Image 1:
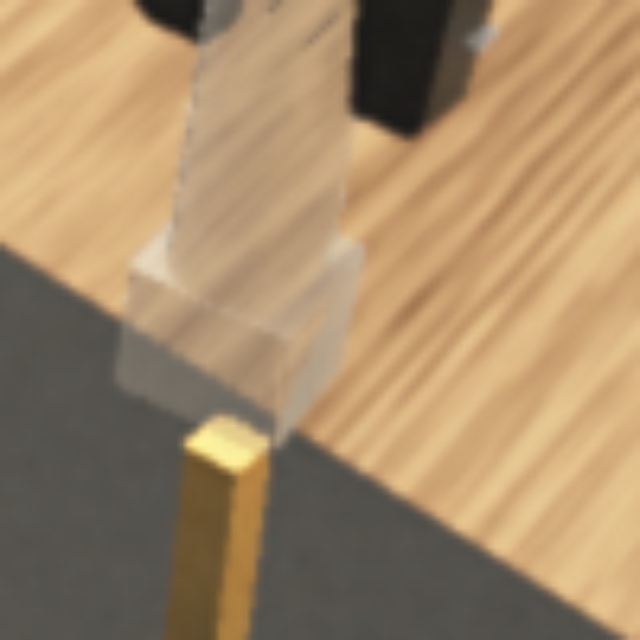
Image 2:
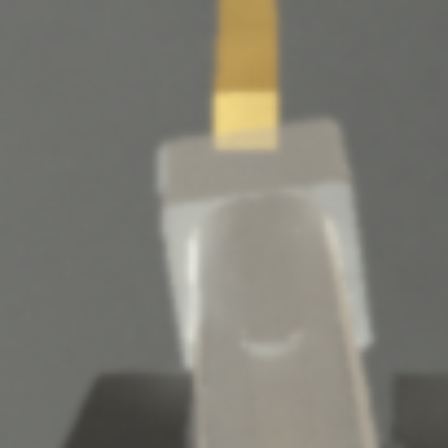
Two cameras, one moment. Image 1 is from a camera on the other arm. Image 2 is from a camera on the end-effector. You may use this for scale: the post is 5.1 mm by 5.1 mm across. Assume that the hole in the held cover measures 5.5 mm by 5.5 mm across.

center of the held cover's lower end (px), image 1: (227,375)
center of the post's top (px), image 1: (228,442)
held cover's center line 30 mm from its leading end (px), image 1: (280,78)
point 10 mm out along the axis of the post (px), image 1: (239,349)
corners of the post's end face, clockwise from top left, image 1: (185,443), (220,413), (271,442), (236,472)
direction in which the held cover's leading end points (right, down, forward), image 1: [-0.05, 0.85, 0.52]
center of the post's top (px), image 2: (246,121)
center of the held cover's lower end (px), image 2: (259,209)
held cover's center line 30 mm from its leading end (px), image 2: (281,397)
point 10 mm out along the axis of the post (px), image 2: (245,170)
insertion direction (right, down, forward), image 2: [-0.03, -0.37, 0.93]
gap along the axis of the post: 10 mm
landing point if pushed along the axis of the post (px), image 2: (260,158)
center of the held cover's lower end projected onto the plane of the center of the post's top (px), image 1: (216,469)
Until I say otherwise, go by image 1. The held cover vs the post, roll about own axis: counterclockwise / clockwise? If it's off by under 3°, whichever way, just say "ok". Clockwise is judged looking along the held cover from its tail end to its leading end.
counterclockwise
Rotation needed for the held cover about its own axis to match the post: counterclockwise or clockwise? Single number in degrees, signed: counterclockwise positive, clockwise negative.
-7
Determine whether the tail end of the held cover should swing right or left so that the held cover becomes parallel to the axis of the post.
left
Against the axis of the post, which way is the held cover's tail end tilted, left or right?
right
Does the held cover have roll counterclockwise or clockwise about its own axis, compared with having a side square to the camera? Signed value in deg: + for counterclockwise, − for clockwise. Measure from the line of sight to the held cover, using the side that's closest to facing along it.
-21
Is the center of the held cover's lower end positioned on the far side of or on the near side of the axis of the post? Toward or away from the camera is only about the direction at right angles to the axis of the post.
near side
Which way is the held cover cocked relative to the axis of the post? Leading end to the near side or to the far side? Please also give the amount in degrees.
far side, 1°
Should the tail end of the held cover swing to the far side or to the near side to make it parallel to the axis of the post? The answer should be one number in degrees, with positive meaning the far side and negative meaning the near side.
1
